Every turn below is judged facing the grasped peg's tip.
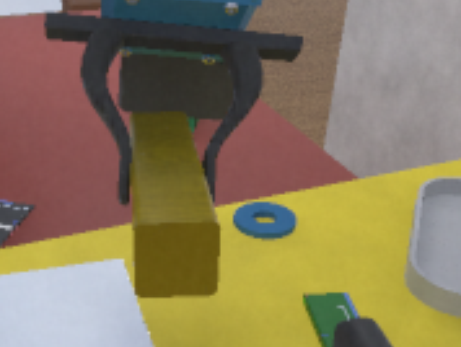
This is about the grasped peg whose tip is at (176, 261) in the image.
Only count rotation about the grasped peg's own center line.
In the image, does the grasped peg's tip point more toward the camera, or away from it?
toward
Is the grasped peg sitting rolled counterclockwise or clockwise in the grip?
counterclockwise
